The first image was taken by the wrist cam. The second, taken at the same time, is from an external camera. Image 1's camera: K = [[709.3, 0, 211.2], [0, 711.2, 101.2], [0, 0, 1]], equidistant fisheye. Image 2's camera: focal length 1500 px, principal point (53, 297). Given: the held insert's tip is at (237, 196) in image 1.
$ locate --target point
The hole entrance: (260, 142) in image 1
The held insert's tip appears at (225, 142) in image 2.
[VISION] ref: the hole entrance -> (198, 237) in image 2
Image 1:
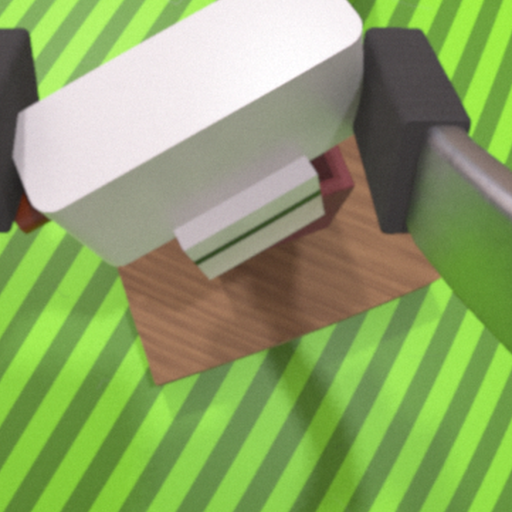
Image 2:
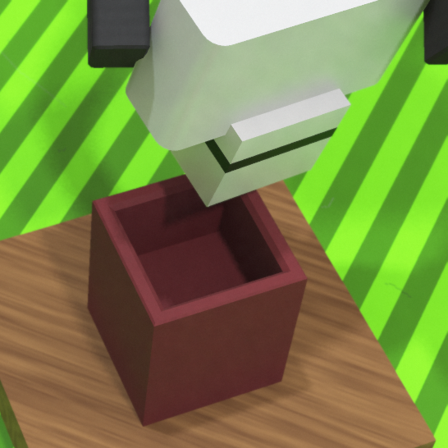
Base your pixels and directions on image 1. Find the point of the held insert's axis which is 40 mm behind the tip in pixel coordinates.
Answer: (188, 99)
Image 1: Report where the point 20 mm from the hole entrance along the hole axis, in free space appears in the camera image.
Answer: (267, 104)
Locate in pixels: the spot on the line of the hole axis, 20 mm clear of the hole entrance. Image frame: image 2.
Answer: (208, 169)
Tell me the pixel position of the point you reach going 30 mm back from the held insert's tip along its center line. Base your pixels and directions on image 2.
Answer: (279, 38)
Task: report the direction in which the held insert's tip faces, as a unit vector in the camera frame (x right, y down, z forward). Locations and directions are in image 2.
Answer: [-0.21, 0.50, 0.84]
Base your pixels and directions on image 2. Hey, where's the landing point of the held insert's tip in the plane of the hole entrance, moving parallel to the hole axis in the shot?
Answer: (219, 177)
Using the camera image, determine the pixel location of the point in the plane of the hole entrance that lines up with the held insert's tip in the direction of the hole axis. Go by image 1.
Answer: (236, 210)
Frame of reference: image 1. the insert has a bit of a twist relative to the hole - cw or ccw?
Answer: ccw
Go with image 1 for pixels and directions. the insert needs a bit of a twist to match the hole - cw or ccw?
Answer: cw
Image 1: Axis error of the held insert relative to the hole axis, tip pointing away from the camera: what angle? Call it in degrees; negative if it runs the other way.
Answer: -1.7
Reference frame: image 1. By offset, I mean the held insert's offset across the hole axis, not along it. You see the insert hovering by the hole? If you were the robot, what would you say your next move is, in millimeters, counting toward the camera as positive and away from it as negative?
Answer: -15.2 mm
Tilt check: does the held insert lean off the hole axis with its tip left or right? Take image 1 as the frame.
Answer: Right
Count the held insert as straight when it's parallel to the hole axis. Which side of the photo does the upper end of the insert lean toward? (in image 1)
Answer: The left.
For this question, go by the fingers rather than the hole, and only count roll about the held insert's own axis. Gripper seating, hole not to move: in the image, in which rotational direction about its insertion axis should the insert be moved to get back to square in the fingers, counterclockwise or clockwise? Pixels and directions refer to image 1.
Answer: Clockwise
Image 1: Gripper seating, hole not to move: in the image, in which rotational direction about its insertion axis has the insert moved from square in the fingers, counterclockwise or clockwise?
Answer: Counterclockwise
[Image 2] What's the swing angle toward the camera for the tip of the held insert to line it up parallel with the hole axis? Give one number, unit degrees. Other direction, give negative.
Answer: 1.4
